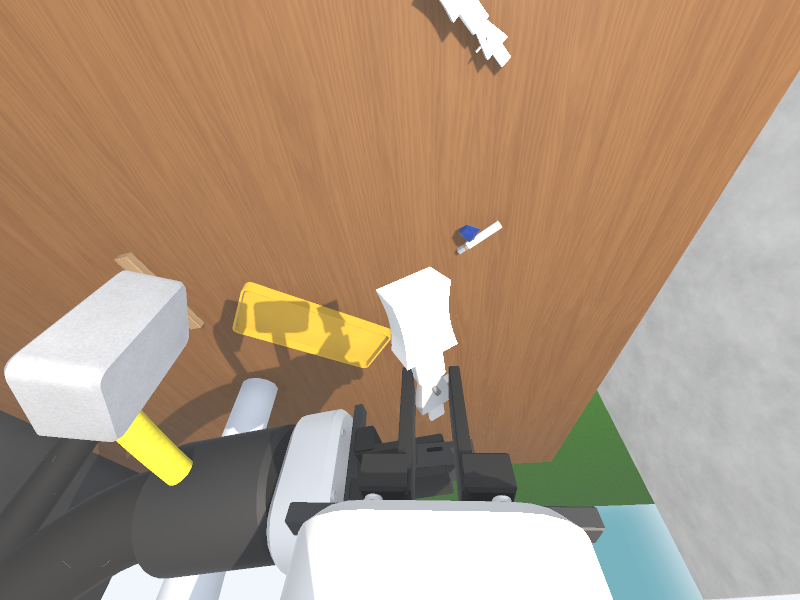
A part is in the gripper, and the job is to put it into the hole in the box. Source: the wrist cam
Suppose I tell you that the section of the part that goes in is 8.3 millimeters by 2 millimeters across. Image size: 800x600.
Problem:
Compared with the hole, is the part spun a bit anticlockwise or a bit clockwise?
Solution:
anticlockwise
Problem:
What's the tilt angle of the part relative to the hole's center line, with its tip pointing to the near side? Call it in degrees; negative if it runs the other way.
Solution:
0
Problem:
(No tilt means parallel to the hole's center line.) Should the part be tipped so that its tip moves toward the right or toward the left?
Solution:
Its tip should move toward the left.
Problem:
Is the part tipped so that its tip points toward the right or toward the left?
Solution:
Its tip points toward the right.
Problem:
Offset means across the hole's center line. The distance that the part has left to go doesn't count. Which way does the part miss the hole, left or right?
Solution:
right
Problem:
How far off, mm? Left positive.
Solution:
-3.2 mm
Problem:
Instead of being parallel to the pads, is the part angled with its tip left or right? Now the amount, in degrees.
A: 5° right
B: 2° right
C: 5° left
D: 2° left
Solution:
A
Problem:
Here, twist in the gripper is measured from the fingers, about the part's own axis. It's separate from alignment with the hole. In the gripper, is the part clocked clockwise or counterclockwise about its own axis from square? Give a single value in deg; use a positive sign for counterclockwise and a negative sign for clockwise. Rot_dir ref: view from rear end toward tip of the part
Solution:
31
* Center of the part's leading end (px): x=437, y=415
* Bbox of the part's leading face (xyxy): [429, 410, 444, 421]
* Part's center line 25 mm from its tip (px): x=430, y=381
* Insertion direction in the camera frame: [0.13, 0.82, 0.55]
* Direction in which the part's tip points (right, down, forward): [0.18, 0.82, 0.55]
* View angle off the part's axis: 35°
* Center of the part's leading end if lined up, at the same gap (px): x=430, y=417
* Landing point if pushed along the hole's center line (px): x=440, y=448
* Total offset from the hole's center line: 3.3 mm
